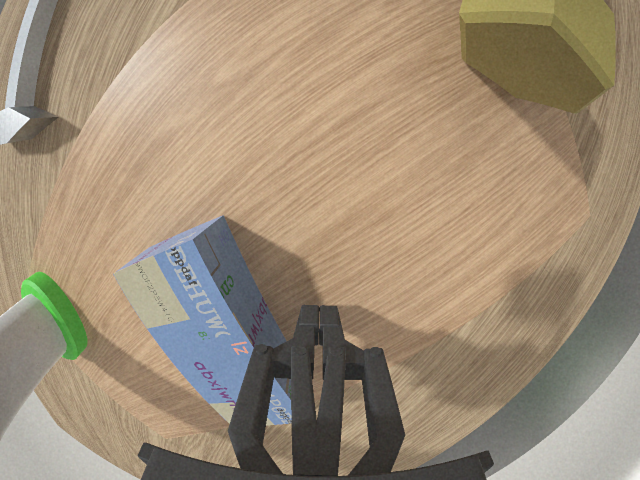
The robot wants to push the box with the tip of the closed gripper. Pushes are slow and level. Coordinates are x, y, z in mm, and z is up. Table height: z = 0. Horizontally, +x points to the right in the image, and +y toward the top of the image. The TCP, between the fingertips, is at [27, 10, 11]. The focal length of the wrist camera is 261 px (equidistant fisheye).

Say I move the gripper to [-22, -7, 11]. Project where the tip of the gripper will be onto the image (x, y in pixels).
[231, 335]

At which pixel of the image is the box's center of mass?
[223, 342]

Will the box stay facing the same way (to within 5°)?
Yes
